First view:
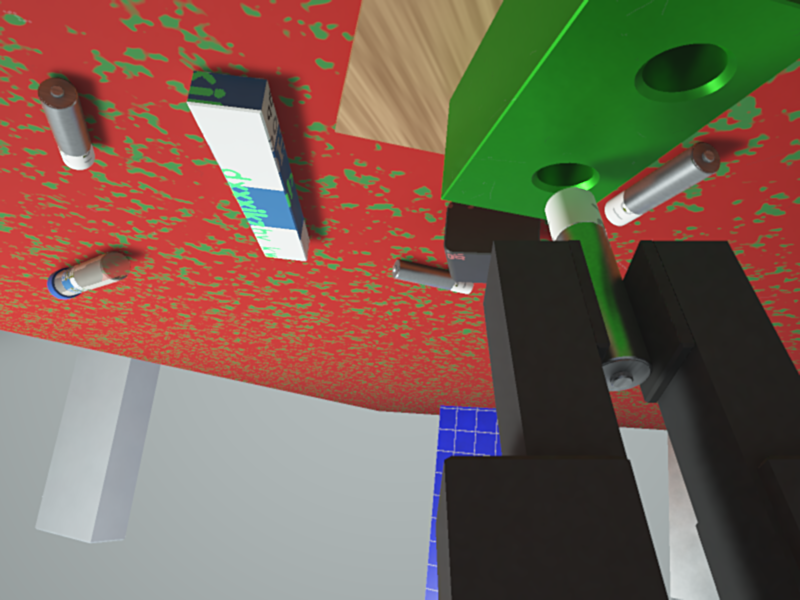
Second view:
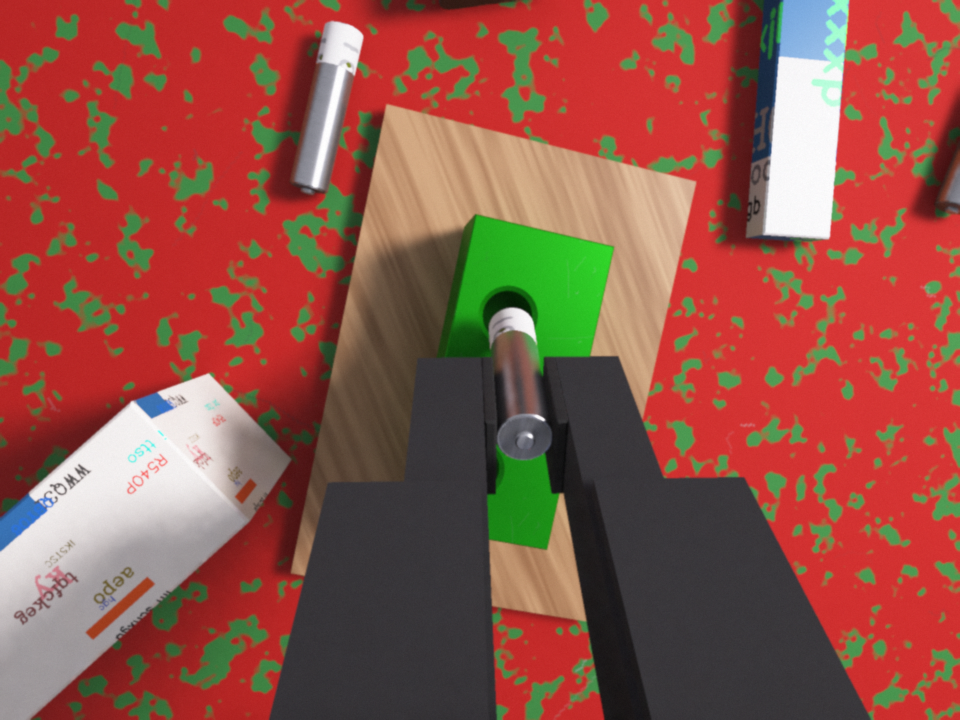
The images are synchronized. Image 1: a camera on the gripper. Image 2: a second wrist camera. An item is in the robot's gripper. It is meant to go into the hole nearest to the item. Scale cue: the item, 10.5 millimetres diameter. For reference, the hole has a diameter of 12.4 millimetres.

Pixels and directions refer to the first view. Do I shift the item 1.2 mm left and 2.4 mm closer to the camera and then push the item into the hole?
Not yet. That move goes the wrong way. Swing the item's back end 11° left and 24° farther from the camera, pivoting on its leading end. Shift the item 1.2 mm left and 2.4 mm farther from the camera. Then slide it straight in.
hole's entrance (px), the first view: [564, 178]
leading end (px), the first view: [569, 205]
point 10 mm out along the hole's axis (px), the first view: [563, 220]
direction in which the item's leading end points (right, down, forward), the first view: [0.00, -0.76, 0.65]
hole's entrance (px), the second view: [508, 315]
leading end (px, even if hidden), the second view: [511, 327]
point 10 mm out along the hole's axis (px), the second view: [514, 316]
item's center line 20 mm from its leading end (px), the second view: [516, 371]
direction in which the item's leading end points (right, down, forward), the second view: [-0.02, -0.50, 0.86]
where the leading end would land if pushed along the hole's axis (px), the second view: [506, 326]
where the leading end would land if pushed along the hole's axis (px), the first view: [570, 173]
